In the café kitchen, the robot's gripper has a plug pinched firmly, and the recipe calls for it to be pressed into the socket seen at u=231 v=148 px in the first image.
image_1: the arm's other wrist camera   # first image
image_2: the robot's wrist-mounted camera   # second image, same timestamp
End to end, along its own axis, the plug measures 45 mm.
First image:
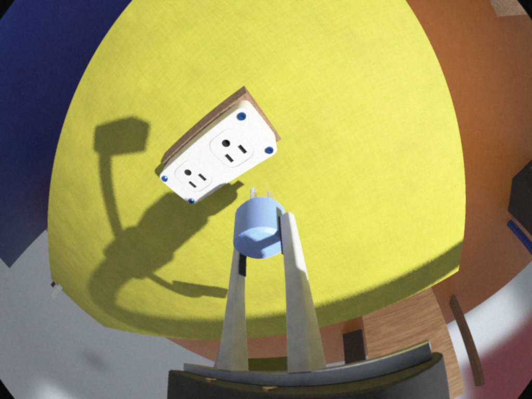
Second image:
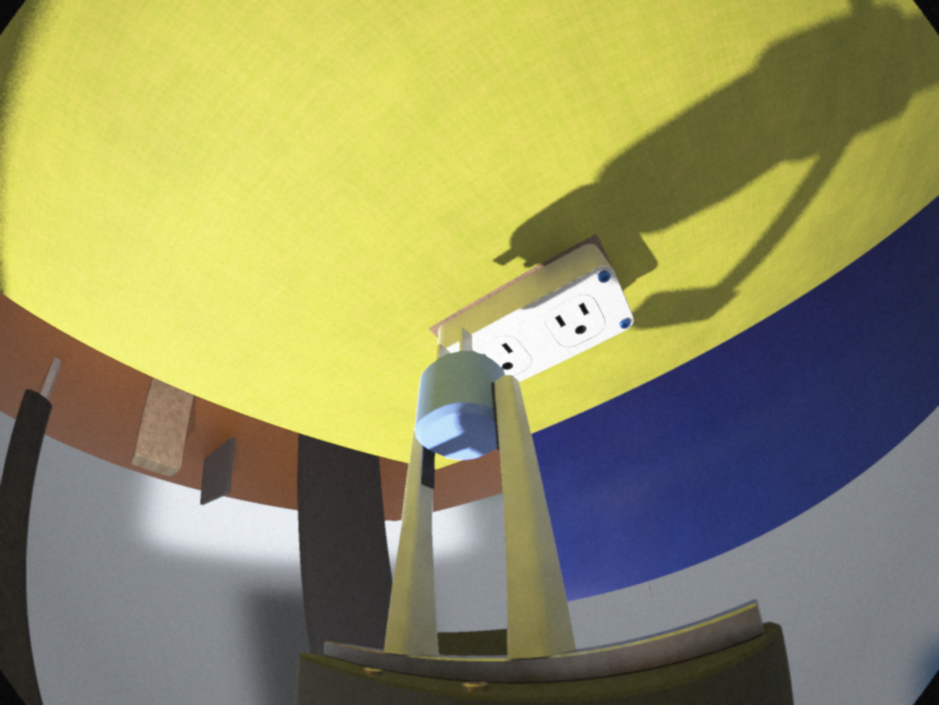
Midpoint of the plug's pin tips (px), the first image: [259, 194]
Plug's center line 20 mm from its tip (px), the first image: [259, 214]
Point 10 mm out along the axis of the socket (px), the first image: [229, 155]
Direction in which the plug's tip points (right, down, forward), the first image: [-0.04, -0.69, 0.72]
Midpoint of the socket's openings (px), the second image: [501, 359]
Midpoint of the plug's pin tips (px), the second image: [463, 346]
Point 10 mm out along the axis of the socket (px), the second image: [503, 373]
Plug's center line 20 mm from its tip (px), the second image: [463, 381]
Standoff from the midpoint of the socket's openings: 19.4 mm
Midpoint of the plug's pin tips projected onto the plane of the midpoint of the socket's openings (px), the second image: [462, 317]
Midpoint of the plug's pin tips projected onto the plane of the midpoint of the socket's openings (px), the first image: [259, 178]
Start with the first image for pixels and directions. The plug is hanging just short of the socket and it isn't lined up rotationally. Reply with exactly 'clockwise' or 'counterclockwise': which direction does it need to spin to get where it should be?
clockwise
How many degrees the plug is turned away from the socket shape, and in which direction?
8° counterclockwise
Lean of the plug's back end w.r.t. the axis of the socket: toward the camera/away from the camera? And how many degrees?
0°
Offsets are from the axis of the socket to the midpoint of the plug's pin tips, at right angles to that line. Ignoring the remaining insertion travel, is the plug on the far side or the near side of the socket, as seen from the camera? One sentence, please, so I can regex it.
It is on the far side.
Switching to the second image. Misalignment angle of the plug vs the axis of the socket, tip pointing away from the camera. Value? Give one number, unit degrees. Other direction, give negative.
1
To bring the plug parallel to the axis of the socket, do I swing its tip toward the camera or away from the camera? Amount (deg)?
1° toward
